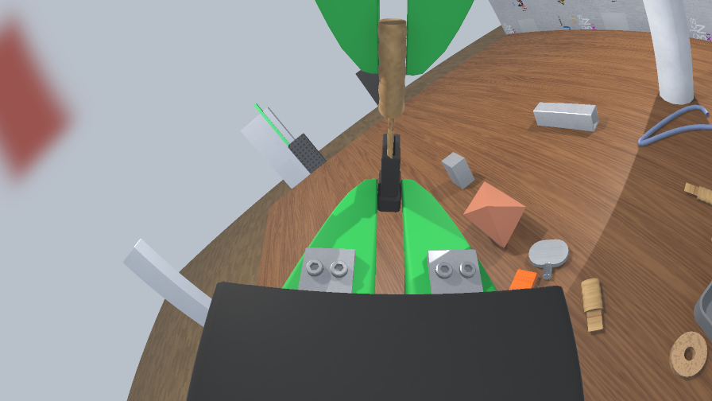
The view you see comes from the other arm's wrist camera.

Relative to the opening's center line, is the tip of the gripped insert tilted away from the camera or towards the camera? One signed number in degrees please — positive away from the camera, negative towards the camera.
0
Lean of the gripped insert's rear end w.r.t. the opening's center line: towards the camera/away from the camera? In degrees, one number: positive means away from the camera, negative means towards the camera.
0
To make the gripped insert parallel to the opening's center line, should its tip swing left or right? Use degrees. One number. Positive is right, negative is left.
0
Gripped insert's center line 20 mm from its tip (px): [391, 103]
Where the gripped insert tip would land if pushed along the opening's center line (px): [390, 149]
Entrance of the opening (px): [391, 145]
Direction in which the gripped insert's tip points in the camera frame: [0.04, 0.72, 0.69]
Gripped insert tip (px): [390, 149]
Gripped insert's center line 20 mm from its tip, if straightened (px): [391, 103]
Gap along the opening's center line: 0 mm
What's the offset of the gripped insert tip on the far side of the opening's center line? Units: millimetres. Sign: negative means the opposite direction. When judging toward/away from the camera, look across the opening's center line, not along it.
-3
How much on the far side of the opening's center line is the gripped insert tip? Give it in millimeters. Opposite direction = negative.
-3
